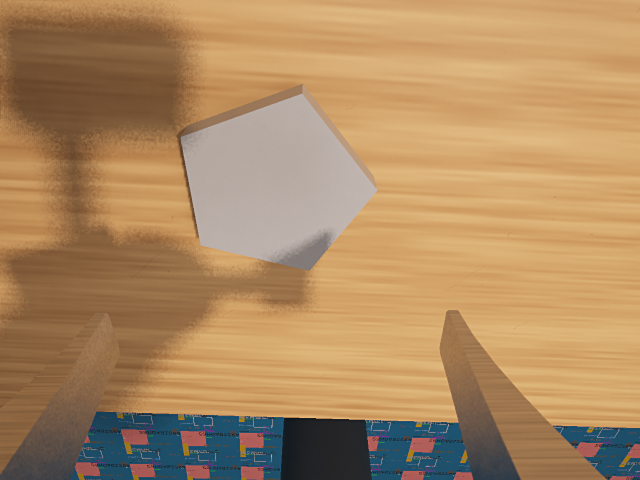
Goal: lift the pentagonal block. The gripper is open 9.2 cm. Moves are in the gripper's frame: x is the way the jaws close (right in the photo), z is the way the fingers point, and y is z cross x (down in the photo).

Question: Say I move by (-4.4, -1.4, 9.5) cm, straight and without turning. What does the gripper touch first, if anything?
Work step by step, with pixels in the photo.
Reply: Path of the gripper's tip: (279, 330) to (189, 151)
Height above the table: 10.1 cm to 0.6 cm
After 9.7 cm, a finger hits the pentagonal block at (304, 175).
Answer: The pentagonal block

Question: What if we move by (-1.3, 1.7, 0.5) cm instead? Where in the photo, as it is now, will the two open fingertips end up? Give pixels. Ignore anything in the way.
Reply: (90, 361) and (391, 359)

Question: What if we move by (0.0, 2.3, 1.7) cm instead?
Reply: (146, 345) and (420, 343)

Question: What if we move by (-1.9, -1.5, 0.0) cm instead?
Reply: (25, 290) and (377, 287)

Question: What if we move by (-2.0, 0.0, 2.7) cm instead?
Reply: (80, 274) and (362, 272)

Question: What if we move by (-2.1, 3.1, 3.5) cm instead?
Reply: (111, 326) and (355, 324)

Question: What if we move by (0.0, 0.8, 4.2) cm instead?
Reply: (160, 265) and (414, 264)

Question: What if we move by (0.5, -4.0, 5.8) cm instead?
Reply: (161, 123) and (435, 123)

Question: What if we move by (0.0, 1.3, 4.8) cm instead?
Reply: (166, 268) and (409, 267)
